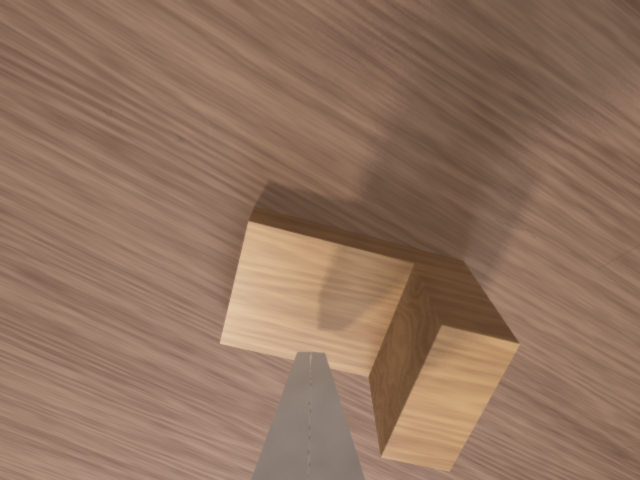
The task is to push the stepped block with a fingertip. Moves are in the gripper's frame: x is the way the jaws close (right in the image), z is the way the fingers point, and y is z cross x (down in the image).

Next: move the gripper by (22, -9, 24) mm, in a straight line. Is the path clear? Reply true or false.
false
